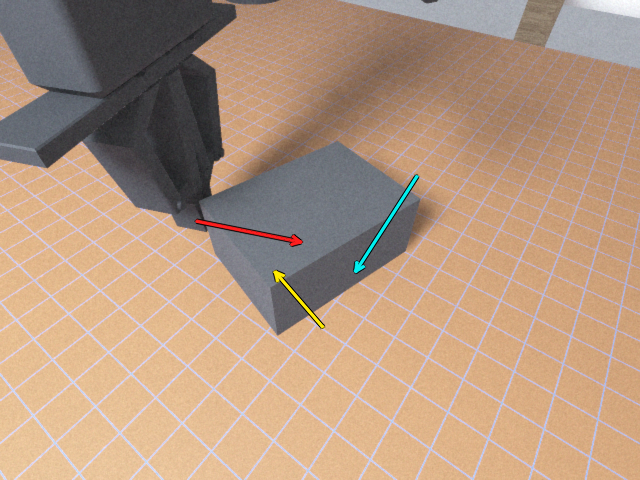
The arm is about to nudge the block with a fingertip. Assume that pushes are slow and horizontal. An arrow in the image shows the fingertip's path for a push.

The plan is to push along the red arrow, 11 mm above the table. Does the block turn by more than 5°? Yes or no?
Yes
